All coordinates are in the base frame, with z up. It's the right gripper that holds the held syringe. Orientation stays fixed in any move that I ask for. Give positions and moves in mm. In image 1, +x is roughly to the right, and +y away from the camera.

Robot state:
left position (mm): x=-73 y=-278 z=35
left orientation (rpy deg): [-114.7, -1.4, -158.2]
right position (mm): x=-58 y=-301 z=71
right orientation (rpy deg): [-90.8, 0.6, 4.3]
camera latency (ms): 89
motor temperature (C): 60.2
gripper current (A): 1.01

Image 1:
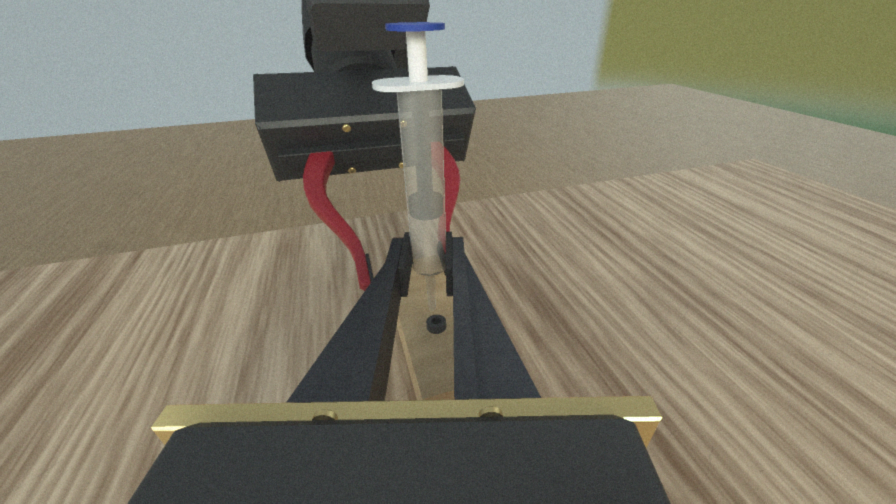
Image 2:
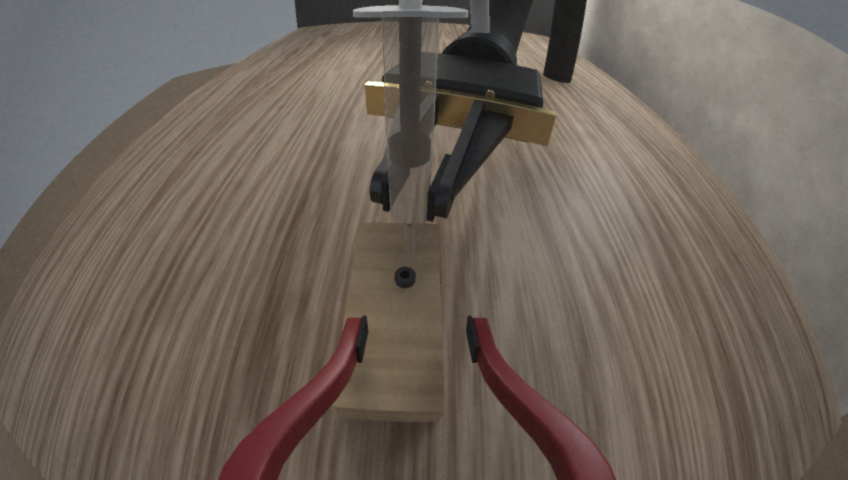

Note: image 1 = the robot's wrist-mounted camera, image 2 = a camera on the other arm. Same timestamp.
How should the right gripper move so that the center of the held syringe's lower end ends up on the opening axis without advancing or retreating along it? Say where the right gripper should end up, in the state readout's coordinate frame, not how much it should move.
x=-57 y=-298 z=71
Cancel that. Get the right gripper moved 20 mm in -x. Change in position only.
x=-20 y=0 z=0
